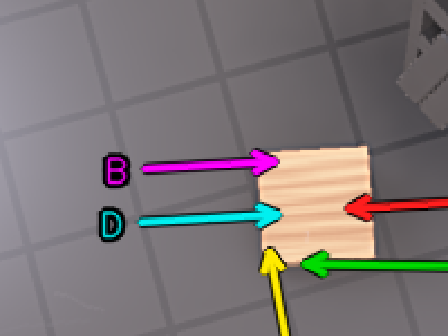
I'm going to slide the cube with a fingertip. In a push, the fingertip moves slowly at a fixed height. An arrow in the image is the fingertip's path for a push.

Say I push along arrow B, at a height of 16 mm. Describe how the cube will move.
It slides, and turns clockwise by about 45° (seen from above).
